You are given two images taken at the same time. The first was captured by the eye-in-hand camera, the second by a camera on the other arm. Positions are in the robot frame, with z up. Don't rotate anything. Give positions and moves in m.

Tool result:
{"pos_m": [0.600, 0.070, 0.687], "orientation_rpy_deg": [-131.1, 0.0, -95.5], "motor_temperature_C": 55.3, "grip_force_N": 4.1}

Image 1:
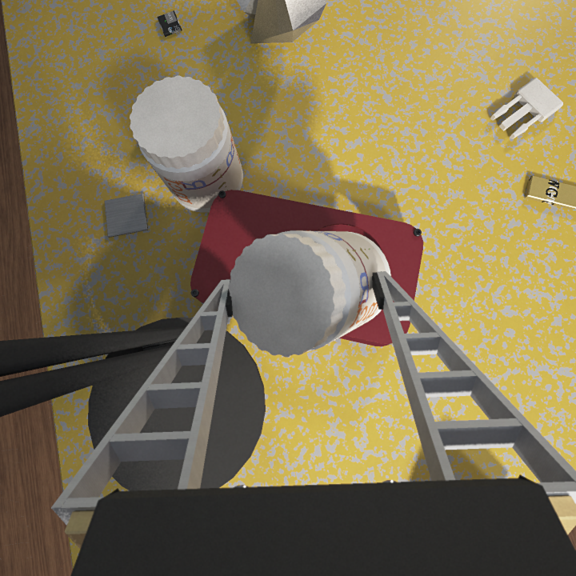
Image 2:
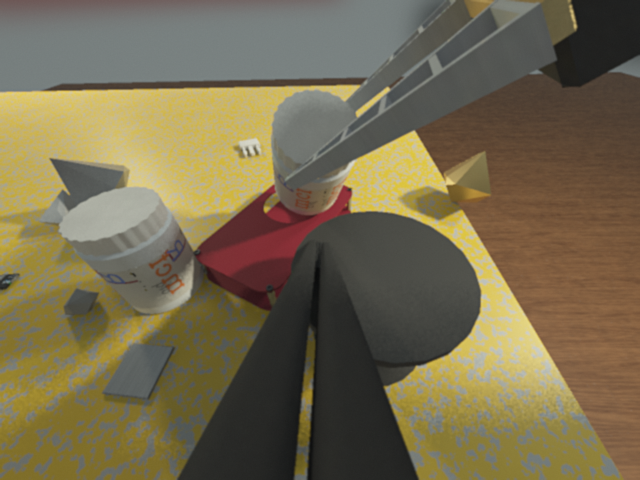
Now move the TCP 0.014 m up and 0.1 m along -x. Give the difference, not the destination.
[-0.100, 0.000, 0.014]
